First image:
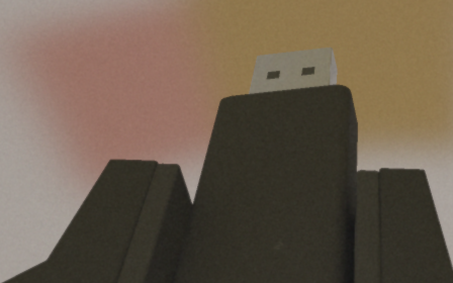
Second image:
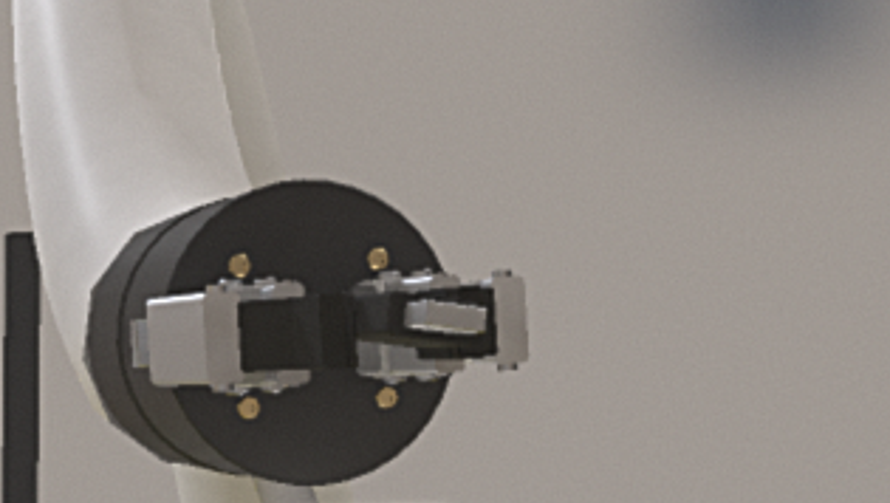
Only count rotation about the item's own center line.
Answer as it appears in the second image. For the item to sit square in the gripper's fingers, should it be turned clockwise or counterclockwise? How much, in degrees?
counterclockwise, 11°
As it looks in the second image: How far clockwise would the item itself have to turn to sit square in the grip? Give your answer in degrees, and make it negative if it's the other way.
-11
